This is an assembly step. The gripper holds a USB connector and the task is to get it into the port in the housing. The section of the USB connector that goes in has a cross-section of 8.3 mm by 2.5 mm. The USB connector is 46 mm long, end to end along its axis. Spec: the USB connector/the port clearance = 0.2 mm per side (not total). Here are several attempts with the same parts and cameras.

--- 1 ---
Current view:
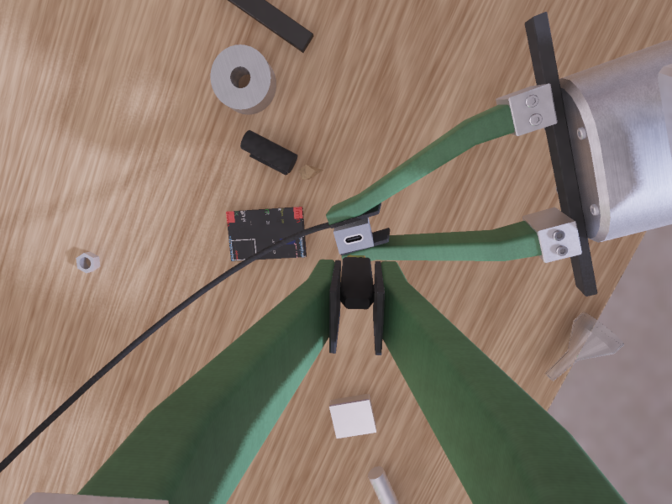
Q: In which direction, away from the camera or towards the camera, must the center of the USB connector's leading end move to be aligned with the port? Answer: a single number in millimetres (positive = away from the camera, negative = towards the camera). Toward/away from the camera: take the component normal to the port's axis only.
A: 0.2
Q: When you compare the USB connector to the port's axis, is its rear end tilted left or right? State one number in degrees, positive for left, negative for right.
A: -1
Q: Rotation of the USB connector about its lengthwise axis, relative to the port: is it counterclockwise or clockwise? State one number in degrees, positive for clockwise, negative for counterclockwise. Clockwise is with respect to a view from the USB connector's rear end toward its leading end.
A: 15
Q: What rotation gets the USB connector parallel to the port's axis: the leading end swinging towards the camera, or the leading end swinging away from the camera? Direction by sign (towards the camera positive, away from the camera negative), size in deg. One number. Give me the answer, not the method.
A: 0
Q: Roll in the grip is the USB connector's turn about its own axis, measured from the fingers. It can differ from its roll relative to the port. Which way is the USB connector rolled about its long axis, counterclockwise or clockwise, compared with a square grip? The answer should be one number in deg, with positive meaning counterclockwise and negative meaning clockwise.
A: 0
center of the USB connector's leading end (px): (356, 257)
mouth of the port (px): (353, 239)

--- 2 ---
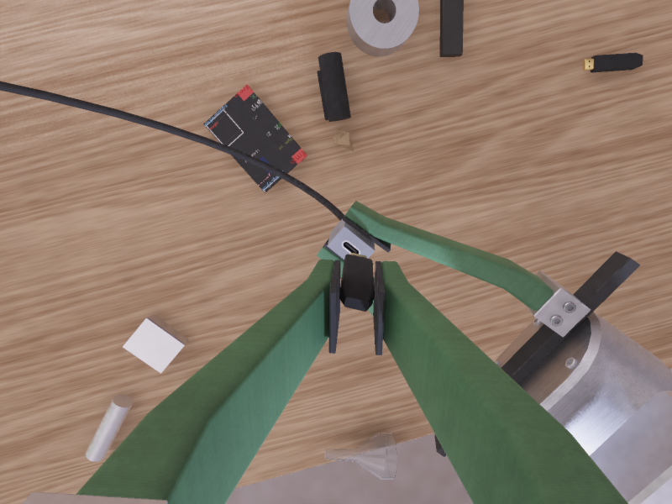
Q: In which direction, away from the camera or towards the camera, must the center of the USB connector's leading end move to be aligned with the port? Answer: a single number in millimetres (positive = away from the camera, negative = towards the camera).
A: -1.0
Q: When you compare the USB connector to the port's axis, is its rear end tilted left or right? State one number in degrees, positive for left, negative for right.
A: 0
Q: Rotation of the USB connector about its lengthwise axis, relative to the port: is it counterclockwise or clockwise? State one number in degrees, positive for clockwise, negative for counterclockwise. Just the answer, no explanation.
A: -27
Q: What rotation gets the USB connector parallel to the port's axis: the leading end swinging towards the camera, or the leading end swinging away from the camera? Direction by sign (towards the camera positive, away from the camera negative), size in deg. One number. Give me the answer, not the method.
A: -1
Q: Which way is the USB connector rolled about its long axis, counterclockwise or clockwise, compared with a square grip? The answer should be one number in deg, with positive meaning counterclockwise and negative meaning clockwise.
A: -12
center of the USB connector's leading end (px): (358, 256)
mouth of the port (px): (351, 248)

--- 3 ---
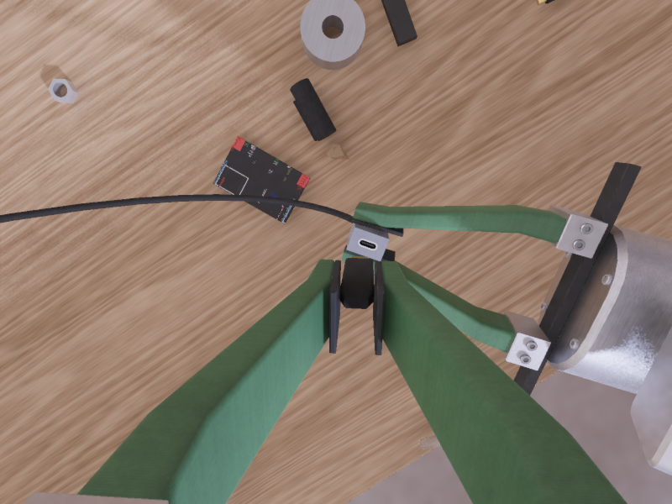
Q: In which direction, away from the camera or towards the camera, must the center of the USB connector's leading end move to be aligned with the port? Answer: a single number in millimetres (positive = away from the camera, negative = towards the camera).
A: 1.0
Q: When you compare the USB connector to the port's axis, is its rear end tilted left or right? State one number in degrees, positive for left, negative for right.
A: 1
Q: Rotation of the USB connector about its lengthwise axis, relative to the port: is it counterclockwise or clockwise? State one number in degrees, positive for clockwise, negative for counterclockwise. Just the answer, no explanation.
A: -19
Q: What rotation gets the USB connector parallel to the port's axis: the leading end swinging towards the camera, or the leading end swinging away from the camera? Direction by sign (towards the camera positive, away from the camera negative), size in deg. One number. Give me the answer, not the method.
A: 1
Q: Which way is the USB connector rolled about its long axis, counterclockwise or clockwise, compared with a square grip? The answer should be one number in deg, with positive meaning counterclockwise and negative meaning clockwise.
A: 0
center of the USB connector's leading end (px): (359, 258)
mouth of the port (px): (367, 244)

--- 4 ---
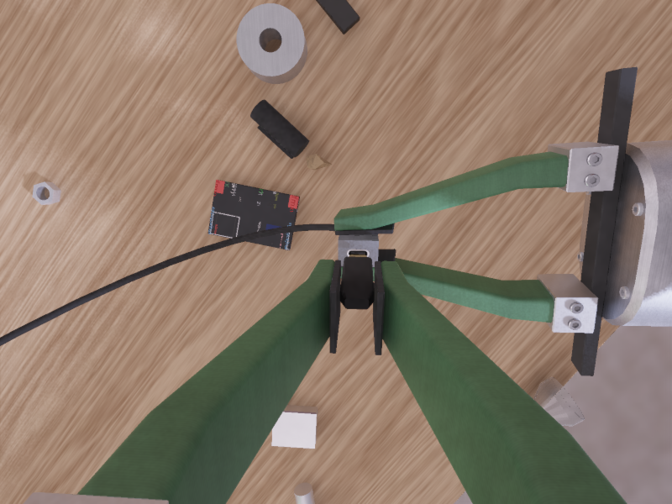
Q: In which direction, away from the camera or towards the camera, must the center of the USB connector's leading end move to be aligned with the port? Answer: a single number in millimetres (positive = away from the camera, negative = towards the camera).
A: 0.0
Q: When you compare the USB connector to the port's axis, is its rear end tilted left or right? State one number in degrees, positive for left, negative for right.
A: 0
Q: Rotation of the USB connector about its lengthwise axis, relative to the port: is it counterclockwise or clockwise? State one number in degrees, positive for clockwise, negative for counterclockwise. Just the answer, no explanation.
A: 0
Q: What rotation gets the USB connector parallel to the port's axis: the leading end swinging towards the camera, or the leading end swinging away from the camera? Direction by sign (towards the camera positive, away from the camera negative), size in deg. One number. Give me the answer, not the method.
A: 0
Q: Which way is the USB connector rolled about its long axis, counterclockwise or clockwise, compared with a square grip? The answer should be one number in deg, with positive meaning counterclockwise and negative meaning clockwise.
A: 0
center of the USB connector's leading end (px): (358, 257)
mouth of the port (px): (358, 253)

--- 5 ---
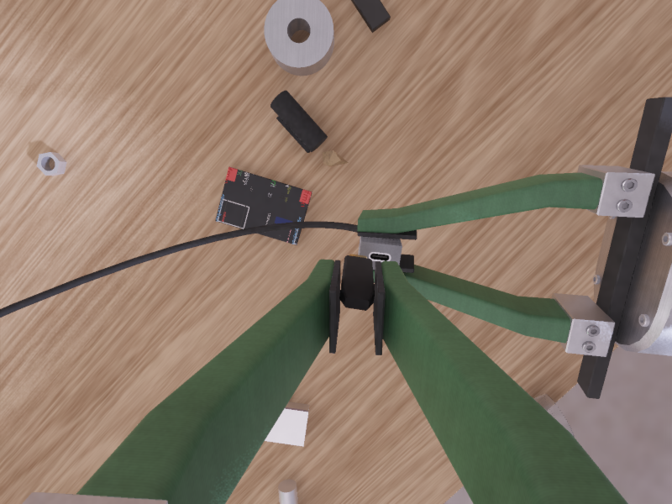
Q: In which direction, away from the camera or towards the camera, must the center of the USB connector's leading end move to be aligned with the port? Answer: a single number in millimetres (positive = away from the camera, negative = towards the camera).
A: 1.2
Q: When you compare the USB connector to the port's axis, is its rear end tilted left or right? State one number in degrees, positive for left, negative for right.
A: 0
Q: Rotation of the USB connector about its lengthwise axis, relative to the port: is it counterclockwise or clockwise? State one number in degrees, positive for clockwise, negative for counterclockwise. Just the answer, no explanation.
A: 2
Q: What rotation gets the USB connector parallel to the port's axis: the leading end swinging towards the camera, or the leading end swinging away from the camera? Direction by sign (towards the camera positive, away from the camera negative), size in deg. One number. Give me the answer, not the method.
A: 0
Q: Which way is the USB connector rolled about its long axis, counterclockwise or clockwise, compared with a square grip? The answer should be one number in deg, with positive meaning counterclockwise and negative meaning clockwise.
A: -7
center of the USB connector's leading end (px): (358, 257)
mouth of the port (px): (379, 257)

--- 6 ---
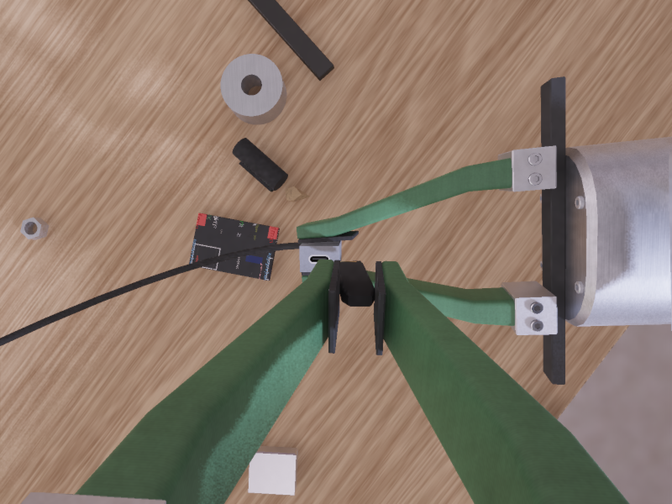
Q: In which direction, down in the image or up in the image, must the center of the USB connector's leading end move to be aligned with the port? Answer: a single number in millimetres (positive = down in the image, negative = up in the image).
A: -0.5
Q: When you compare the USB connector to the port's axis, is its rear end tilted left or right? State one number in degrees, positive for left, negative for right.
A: -7
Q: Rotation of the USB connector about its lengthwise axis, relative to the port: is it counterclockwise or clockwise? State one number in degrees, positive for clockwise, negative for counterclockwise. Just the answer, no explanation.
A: 1
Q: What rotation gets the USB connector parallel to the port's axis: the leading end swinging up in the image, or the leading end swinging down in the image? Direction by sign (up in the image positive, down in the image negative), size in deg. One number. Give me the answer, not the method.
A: -4
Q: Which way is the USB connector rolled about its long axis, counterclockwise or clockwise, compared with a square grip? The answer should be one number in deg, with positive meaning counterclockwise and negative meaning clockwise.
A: 0
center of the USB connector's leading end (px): (347, 263)
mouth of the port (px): (319, 259)

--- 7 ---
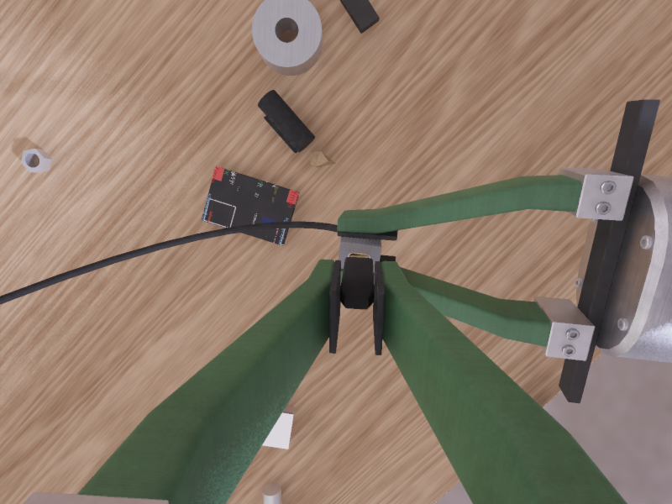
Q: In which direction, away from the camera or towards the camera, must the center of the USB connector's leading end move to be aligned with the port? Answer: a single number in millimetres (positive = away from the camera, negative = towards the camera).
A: -0.1
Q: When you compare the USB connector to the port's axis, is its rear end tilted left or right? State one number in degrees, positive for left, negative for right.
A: 1
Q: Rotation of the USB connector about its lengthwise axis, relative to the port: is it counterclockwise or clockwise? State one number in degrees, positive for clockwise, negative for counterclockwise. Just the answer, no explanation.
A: -5
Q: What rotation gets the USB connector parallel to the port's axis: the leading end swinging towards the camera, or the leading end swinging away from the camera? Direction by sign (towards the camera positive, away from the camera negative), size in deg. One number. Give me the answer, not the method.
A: 0
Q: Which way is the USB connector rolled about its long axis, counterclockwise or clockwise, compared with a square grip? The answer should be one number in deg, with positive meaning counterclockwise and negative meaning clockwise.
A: -2
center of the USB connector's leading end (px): (359, 257)
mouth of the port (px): (359, 257)

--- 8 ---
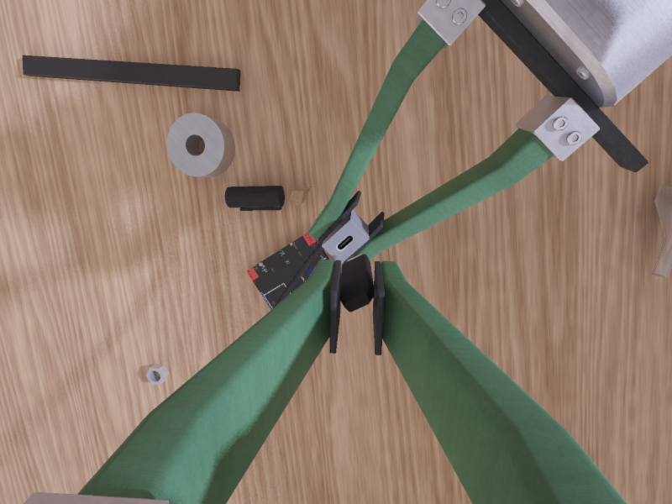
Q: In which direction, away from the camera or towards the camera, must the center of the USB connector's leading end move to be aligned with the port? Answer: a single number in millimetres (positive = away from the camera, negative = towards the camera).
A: -4.5
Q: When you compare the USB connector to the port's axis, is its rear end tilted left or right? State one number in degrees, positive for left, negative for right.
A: -1
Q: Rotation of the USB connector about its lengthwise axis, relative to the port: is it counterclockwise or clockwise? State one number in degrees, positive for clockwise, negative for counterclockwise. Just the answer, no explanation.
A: 16
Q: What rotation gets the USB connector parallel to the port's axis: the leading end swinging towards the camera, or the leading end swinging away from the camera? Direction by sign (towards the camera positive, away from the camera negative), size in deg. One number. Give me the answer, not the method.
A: 1
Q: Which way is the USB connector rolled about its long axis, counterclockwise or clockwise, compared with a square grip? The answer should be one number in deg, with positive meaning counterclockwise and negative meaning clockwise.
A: 28
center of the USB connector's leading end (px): (355, 258)
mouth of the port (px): (345, 242)
